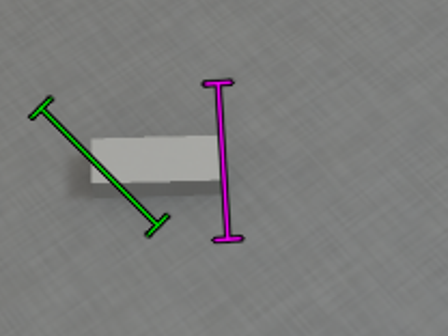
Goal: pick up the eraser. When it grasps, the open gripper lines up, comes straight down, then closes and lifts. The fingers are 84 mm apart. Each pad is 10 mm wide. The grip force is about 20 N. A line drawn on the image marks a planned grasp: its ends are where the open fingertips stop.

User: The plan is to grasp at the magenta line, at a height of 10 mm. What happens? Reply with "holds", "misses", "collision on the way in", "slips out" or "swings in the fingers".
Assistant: holds
